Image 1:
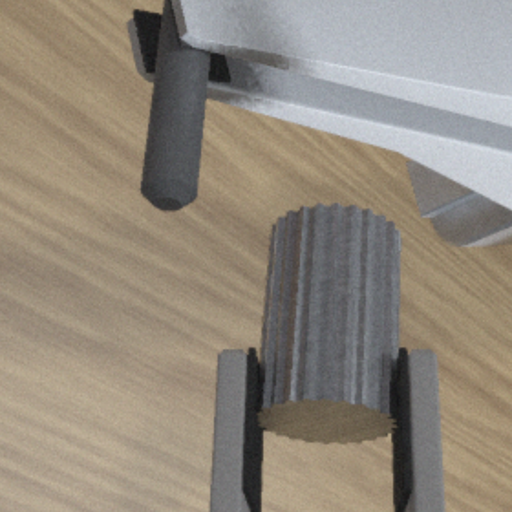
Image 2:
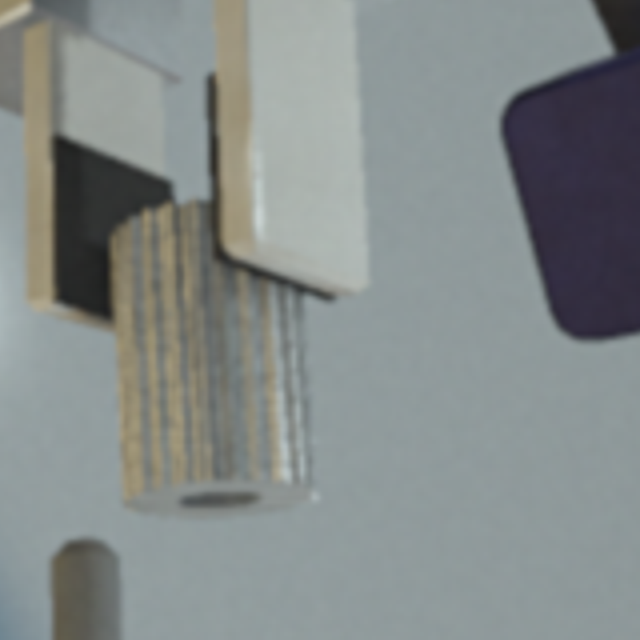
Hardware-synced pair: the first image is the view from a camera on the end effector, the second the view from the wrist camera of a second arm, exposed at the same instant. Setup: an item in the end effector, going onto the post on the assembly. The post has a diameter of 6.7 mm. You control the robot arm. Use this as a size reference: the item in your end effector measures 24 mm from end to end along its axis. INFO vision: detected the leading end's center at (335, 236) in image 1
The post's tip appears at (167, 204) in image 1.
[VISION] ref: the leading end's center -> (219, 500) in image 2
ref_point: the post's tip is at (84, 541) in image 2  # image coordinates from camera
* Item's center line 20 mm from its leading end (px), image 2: (206, 276)
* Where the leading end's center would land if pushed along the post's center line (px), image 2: (219, 507)
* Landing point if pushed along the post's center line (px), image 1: (335, 231)
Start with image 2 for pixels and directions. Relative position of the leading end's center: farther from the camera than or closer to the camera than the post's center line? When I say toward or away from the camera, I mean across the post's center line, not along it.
Closer
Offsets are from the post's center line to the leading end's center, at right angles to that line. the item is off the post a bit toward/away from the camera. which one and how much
toward, 17.0 mm
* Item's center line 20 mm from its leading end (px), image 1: (327, 390)
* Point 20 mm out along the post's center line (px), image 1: (149, 364)
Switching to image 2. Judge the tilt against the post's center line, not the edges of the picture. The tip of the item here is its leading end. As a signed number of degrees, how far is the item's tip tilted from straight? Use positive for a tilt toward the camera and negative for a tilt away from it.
+1.8°
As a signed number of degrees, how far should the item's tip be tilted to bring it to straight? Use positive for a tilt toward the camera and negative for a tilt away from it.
-1.8°
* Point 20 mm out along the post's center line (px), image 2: (79, 342)
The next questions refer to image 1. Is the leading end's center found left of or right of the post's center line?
Right
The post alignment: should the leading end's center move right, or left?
Left
